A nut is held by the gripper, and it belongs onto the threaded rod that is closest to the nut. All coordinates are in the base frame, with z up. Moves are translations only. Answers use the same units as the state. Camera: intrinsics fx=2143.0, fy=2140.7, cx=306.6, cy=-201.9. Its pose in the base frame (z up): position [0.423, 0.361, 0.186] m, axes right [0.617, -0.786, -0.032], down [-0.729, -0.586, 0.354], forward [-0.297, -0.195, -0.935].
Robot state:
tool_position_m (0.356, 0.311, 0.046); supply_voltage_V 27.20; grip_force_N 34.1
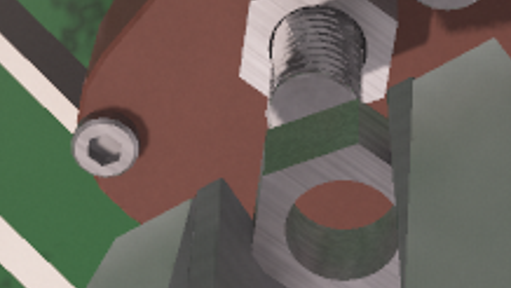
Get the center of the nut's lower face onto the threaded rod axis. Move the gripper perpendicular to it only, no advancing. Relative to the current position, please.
(-0.003, 0.001, 0.000)
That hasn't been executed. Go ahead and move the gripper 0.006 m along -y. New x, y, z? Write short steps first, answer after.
Now at (0.356, 0.311, 0.046)
Move by (0.000, -0.006, 0.000)
x: 0.356 + 0.000 = 0.356
y: 0.311 - 0.006 = 0.305
z: 0.046 + 0.000 = 0.046
So: (0.356, 0.305, 0.046)
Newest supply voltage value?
27.20 V
